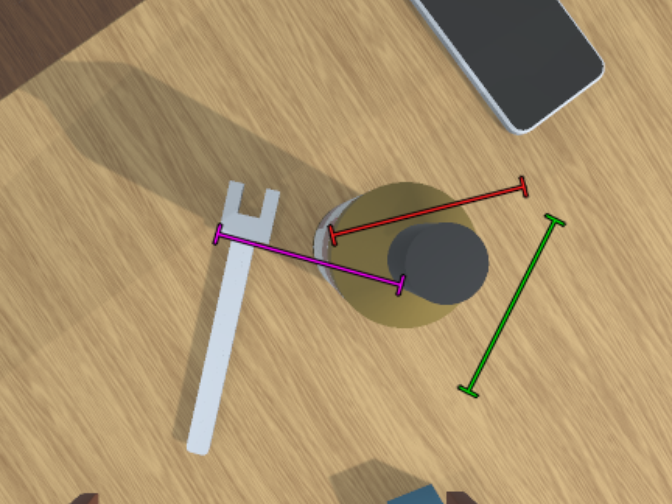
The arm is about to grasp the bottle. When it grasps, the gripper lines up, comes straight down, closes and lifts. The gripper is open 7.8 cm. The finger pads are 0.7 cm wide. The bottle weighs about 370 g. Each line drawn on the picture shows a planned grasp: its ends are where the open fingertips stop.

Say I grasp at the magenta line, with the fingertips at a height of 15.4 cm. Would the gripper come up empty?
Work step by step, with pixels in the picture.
Open fingertips: (217, 234) and (400, 285)
Way in: a finger hits the bottle at (427, 289).
Answer: Yes
